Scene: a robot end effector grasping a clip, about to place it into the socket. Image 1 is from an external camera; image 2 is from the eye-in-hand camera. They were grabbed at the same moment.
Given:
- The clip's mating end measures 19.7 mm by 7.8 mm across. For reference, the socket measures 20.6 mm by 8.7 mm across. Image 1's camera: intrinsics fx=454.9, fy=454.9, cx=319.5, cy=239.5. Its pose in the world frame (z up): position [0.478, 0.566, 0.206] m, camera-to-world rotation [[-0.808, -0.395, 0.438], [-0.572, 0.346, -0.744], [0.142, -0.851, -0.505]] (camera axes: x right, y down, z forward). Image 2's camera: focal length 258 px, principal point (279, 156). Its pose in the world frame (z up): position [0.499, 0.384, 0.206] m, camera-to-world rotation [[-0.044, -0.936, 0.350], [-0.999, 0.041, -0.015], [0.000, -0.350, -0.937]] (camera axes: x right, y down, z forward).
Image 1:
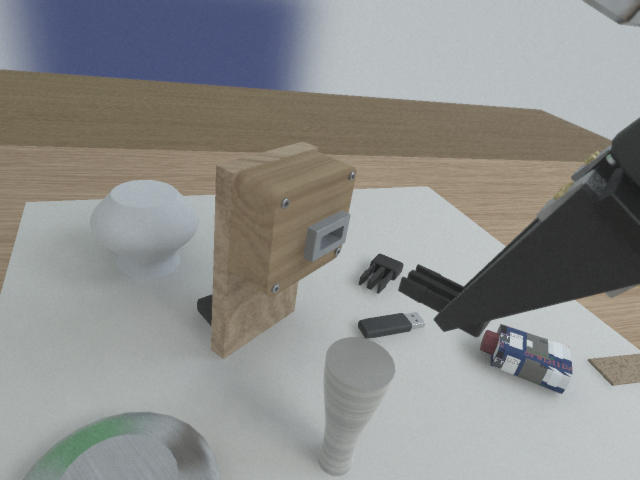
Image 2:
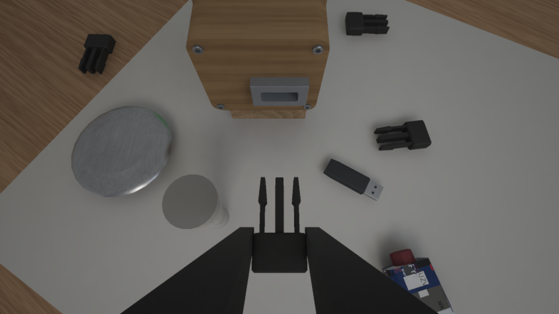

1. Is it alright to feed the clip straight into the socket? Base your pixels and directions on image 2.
Yes. It's lined up and straight, so guide it straight in.
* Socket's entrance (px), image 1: (332, 238)
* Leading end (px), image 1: (408, 277)
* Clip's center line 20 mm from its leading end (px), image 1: (445, 296)
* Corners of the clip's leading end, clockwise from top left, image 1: (401, 277), (418, 263), (414, 276), (397, 290)
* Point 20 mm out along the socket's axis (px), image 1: (363, 253)
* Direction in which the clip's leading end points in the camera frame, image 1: [-0.78, -0.41, 0.47]
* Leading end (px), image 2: (279, 179)
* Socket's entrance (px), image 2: (279, 97)
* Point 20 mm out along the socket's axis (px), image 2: (279, 129)
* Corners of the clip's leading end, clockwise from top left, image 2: (260, 176), (298, 176), (297, 181), (261, 181)
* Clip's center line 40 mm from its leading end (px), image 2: (279, 268)
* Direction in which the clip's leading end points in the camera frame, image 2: [0.00, -0.94, 0.35]
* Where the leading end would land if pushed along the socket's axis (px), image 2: (279, 97)
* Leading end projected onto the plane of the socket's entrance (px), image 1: (332, 238)
